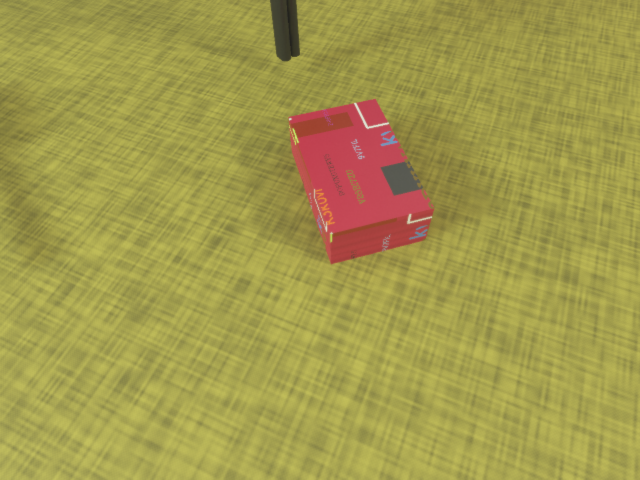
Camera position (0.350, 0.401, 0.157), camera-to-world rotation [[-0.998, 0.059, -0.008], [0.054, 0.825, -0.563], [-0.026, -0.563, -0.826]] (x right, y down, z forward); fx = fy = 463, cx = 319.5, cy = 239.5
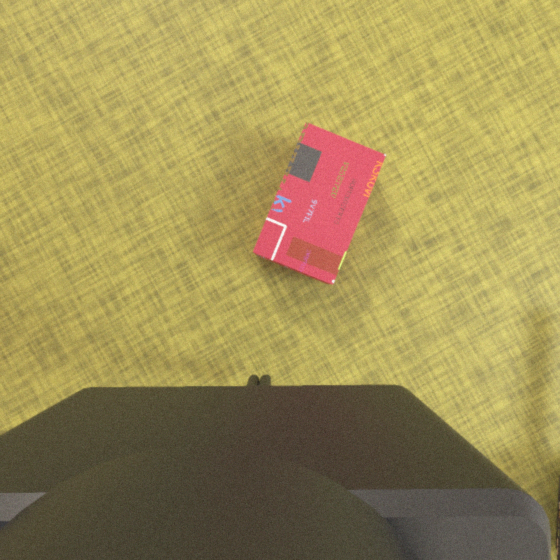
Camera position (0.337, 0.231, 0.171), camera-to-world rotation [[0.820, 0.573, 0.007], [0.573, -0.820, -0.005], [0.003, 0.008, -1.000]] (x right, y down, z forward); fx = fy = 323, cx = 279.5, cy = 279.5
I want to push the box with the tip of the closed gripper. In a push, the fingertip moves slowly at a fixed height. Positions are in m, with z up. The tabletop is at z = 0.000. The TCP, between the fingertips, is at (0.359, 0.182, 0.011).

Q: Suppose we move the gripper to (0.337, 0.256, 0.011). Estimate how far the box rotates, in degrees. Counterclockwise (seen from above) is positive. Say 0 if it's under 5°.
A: 0
